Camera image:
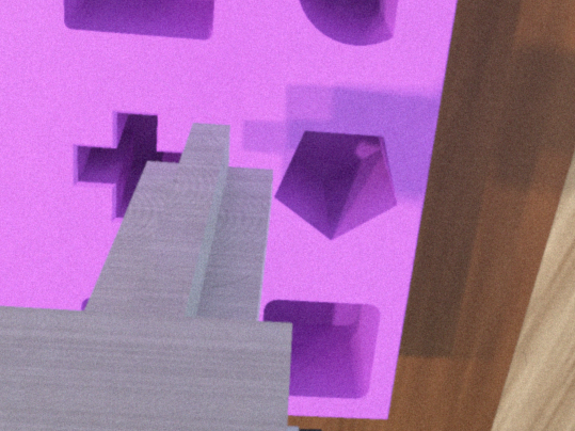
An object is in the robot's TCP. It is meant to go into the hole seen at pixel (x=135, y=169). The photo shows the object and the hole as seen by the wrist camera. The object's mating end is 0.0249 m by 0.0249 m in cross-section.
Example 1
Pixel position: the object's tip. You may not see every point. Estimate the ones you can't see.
(210, 181)

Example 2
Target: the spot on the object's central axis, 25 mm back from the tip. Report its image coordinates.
(194, 242)

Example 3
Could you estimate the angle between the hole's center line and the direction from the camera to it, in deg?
26

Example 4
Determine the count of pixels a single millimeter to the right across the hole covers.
4.4

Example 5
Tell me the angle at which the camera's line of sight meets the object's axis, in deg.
26

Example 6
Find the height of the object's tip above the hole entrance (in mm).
29

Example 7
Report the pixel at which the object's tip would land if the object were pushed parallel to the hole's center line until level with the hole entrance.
(216, 127)

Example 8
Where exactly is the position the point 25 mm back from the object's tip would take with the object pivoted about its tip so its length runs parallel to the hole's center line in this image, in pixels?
(203, 243)

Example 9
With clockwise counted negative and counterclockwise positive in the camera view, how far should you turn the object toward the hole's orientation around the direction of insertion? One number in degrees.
-2°

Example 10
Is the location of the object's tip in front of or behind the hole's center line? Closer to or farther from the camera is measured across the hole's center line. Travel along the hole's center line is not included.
in front
